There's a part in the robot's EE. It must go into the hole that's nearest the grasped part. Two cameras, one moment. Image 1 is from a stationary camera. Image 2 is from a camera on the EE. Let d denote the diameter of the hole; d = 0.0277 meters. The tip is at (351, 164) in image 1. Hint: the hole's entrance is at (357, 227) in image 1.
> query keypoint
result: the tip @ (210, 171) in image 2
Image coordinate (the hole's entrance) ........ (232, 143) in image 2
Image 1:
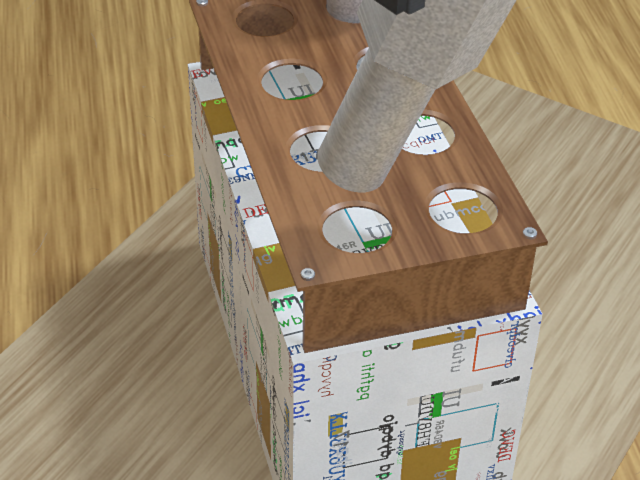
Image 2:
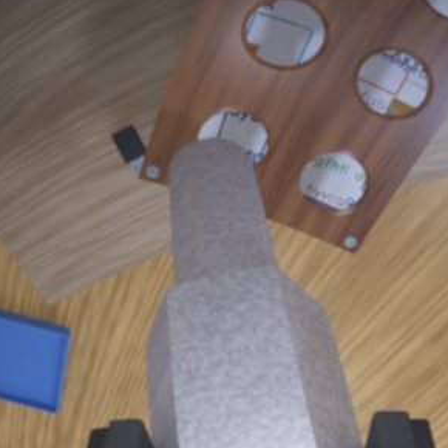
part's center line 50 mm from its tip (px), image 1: (399, 72)
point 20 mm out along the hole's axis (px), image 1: (359, 188)
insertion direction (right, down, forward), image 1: [-0.01, 0.73, 0.68]
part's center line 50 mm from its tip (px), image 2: (226, 277)
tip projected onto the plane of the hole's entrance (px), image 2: (219, 145)
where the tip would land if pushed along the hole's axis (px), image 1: (349, 233)
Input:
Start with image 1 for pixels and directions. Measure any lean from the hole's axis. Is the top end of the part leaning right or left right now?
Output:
Right
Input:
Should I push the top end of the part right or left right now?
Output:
Left
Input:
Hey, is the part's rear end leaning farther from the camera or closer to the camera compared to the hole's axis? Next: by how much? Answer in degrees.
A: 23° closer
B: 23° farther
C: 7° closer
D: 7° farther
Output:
C
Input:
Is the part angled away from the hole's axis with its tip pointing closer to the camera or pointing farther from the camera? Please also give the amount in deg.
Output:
farther, 7°
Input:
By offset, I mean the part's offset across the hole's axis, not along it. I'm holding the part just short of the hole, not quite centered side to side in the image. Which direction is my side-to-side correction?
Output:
Rightward.
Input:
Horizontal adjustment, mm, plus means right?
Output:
3.2 mm
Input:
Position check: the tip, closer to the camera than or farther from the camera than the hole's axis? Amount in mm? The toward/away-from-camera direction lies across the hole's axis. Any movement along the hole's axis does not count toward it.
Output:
closer, 3.8 mm
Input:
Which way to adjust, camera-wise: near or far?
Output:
Far.
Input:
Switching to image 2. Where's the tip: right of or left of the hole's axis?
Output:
left
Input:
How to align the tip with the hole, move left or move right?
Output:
right
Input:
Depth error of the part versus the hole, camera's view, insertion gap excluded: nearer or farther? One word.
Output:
farther
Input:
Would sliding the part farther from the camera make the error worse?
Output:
Yes
